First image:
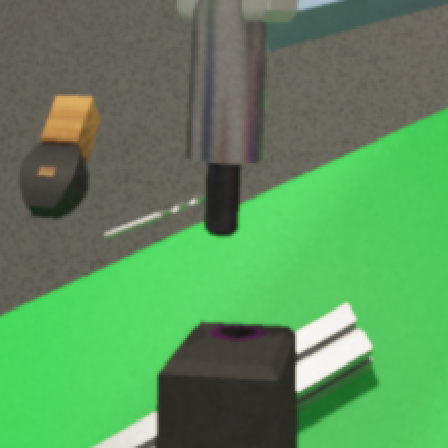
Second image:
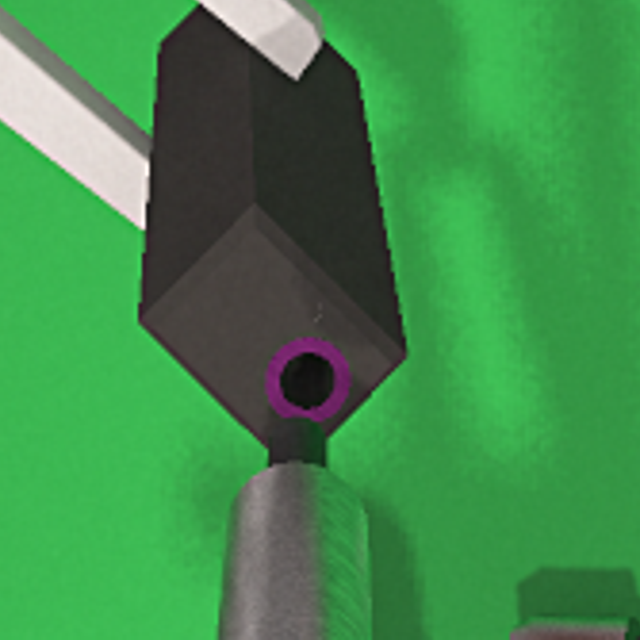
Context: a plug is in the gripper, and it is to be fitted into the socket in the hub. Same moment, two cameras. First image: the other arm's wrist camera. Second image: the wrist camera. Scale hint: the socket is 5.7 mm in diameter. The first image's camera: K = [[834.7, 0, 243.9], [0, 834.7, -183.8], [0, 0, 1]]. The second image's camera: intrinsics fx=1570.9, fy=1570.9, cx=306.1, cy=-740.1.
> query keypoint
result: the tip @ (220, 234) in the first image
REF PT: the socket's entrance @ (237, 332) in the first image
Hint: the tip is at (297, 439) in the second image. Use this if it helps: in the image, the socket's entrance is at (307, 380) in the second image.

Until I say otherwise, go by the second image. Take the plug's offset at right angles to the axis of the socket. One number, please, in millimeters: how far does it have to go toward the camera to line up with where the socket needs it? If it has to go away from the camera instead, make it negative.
-5 mm
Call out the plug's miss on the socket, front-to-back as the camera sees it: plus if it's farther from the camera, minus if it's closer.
-5 mm
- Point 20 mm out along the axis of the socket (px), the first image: (238, 190)
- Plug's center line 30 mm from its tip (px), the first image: (230, 32)
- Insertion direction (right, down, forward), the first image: [-0.01, 0.95, -0.30]
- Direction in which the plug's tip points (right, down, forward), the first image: [-0.04, 0.97, -0.25]
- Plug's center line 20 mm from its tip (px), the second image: (294, 625)
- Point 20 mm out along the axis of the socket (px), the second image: (320, 538)
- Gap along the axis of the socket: 14 mm
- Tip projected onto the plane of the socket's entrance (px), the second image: (290, 335)
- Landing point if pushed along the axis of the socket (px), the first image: (219, 340)
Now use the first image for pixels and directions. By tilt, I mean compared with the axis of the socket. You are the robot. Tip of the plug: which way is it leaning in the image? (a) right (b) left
b
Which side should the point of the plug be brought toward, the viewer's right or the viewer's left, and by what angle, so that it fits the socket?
The viewer's right, 2°
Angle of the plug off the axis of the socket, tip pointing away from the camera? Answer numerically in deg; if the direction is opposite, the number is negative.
+3
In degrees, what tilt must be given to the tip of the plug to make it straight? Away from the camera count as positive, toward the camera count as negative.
-3°
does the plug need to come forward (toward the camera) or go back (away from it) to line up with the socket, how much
back, 4 mm
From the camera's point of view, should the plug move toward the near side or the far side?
Toward the far side.
